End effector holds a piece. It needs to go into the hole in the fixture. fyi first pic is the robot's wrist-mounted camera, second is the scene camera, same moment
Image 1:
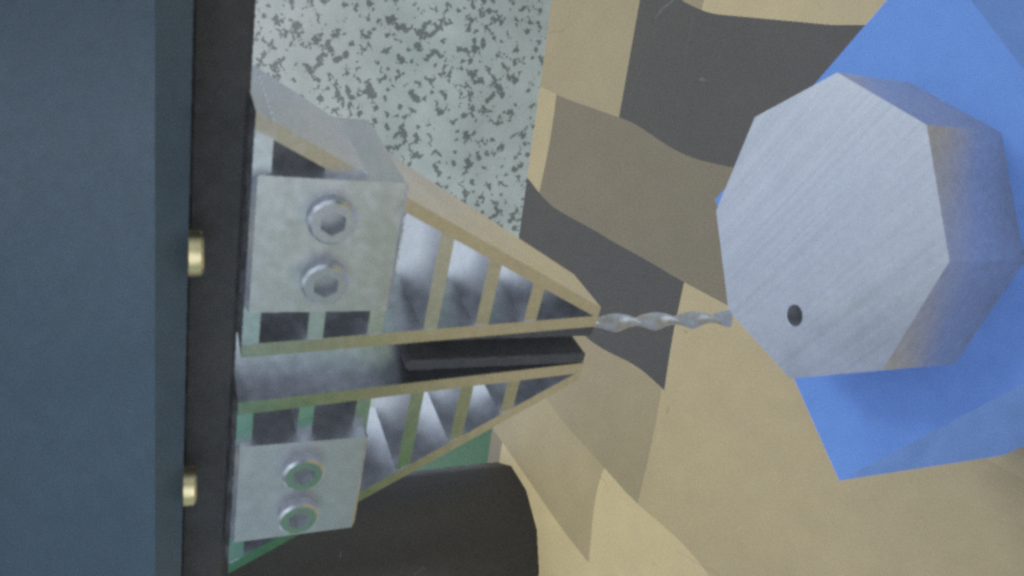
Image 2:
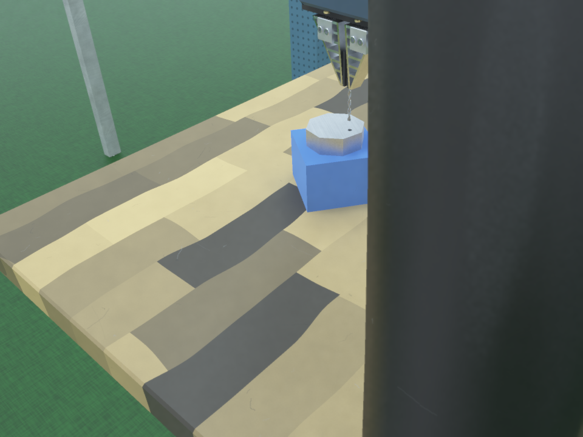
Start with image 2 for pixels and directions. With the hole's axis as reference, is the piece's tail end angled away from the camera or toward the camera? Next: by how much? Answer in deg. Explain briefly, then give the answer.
If it were straight, the piece would be seen about 64° from end-on
It's seen about 64° from end-on
Its tail end leans 64 - 64 = 0°
=> 0 degrees
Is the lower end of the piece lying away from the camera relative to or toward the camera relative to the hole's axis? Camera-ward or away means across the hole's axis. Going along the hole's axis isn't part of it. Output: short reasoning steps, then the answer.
Image 2: leading end at x=349, y=120, hole at x=349, y=129
Image 1: leading end at x=729, y=318, hole at x=794, y=315
Let g be the gap along the axis, d the offset away from image 2's camera, and s the offset to the right in image 2
s ≈ -0.8 mm
In image 2 it looks 7.7 mm out along the axis: 0.89 g + 0.45 d = 7.7
In image 1 it looks 10.5 mm out along the axis: 0.73 g - 0.67 d - 0.15 s = 10.5
Solving: g = 10.6 mm, d = -3.9 mm
=> Toward
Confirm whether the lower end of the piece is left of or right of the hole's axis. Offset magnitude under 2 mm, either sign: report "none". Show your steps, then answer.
Leading end at x=349, y=120, hole at x=349, y=129
Gap along the axis ≈ 10.6 mm
Pushed straight in, it lands at x=348, y=132
Its miss has a component of 0.9 px left
Scale that way ≈ 1.19 px/mm
Offset = 0.9 / 1.19 = 0.8 mm
=> none
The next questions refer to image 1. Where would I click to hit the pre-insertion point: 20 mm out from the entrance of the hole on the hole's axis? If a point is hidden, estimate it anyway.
x=700, y=319
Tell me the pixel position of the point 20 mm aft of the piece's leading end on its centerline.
x=631, y=322
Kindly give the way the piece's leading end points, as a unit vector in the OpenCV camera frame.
[0.91, -0.01, 0.41]
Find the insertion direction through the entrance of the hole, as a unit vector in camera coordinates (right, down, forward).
[0.91, -0.01, 0.41]
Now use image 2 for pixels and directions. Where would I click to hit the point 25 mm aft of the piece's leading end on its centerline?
x=349, y=92
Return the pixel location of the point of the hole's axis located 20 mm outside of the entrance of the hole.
x=350, y=108
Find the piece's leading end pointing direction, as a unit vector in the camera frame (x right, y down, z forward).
[0.04, 0.81, 0.59]
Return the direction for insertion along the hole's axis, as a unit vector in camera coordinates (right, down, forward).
[0.04, 0.81, 0.59]
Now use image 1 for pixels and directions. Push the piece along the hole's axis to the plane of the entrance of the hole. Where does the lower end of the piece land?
x=777, y=316
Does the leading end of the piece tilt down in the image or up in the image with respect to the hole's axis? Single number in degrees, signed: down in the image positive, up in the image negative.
0
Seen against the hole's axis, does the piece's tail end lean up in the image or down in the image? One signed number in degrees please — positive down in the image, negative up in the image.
0
